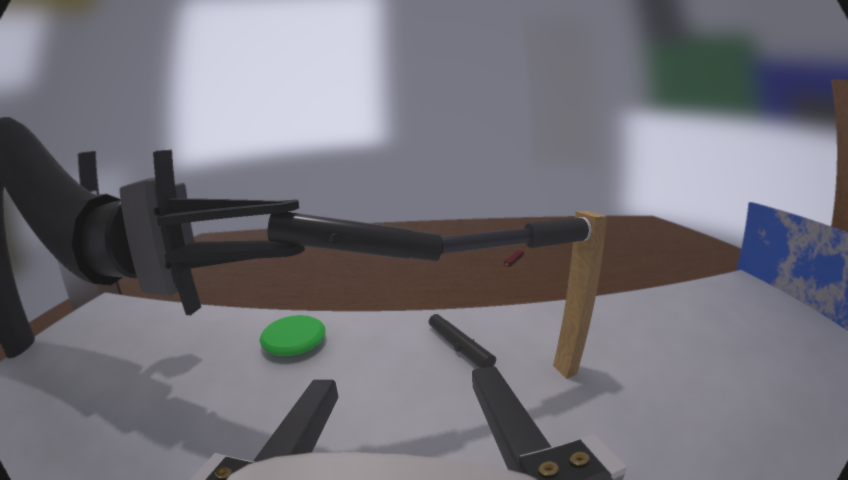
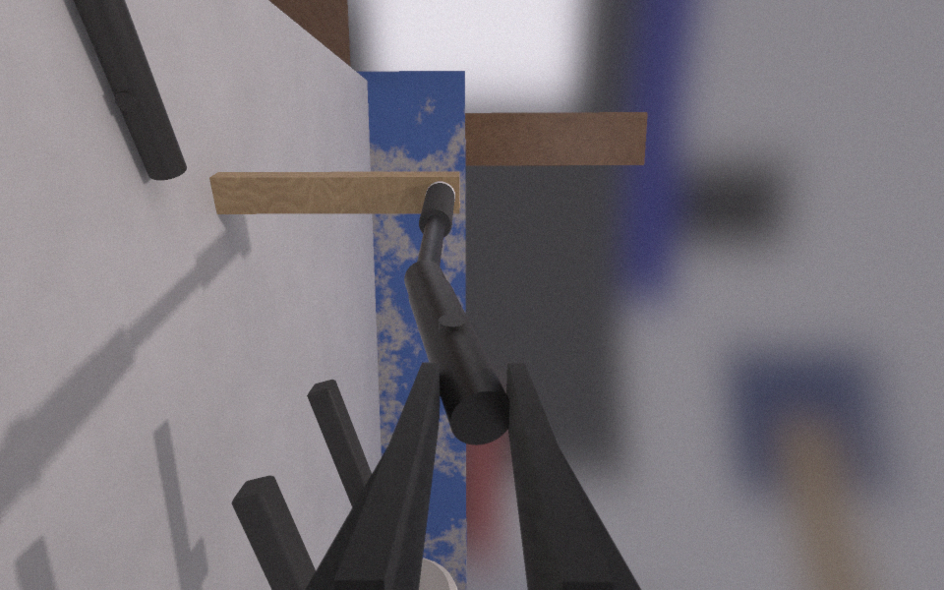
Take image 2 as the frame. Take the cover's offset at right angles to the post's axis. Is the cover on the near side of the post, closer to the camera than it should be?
No
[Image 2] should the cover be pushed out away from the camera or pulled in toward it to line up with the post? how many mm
pulled in toward the camera, 1.1 mm
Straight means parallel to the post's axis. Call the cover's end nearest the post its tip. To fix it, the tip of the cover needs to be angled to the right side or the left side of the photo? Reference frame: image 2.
It needs to be angled to the right side.
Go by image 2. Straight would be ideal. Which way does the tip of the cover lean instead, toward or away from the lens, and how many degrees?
Away from the lens, 4°
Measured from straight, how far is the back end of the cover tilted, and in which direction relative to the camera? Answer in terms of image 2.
4°, toward the camera
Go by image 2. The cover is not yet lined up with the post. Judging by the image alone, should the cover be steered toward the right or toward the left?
Toward the right
